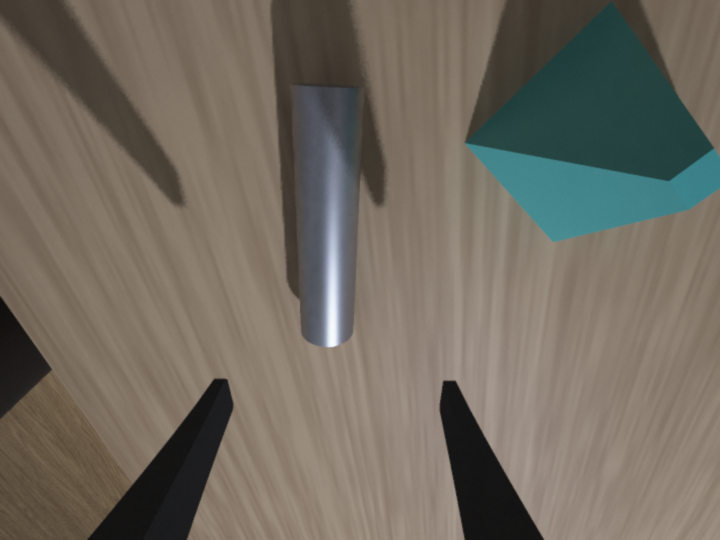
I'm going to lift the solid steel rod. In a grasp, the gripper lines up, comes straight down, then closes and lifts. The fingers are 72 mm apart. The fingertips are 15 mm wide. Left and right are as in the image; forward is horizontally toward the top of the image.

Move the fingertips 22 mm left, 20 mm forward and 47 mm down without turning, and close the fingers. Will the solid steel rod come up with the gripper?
Yes.
